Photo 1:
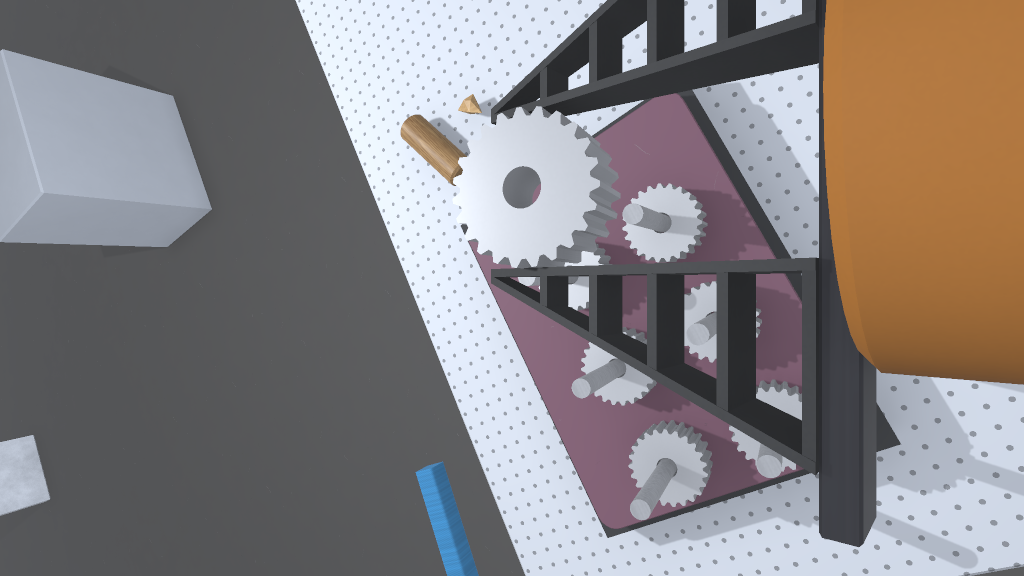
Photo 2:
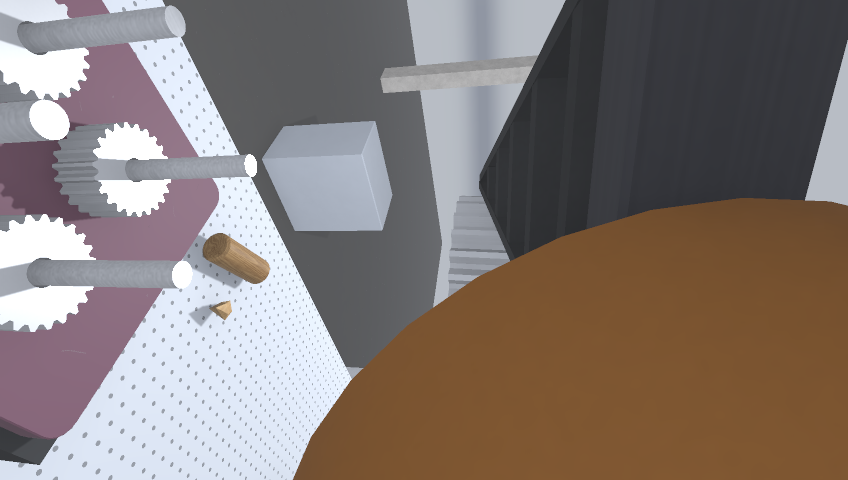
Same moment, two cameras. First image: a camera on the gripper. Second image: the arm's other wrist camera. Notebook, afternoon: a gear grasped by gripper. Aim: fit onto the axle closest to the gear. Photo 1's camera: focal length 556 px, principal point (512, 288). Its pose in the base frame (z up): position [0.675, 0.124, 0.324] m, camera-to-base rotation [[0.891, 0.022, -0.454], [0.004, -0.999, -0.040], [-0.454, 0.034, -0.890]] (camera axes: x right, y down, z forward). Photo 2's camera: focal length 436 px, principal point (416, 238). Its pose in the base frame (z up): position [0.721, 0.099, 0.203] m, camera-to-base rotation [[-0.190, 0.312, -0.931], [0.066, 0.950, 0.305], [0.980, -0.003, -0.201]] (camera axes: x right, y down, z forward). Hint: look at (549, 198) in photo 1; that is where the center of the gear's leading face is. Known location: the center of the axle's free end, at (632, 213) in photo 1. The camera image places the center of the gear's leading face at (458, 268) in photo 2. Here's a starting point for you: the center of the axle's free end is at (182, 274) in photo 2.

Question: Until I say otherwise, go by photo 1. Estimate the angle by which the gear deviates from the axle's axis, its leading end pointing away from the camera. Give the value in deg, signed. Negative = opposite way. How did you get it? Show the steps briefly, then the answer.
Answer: If it were straight, the gear would be seen about 24° from end-on
It's seen about 23° from end-on
Its back end leans 24 - 23 = 1° towards the camera, so its leading end points away from the camera
Final answer: 1
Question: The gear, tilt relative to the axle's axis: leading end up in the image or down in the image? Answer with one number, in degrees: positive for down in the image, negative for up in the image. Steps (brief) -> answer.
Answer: Leading end at (549, 198)
10 mm back along its center line: (534, 192)
If it were straight, that would be at (533, 194)
The difference has a component of 1.8 px up in the image
At about 4.22 px/mm, that's 1.8 / 4.22 = 0.4 mm
Its back end leans asin(0.4 / 10) = 2° that way, so its leading end points down in the image
Final answer: 2
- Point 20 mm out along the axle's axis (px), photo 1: (618, 209)
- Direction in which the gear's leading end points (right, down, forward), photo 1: [0.43, 0.00, 0.90]
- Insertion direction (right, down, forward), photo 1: [0.45, -0.03, 0.89]
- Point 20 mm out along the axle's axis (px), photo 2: (244, 275)
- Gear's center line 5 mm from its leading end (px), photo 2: (478, 269)
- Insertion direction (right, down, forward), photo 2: [-0.98, 0.00, 0.20]
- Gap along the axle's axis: 81.0 mm
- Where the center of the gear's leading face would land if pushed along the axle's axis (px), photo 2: (180, 265)
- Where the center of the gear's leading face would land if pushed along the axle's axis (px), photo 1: (632, 221)
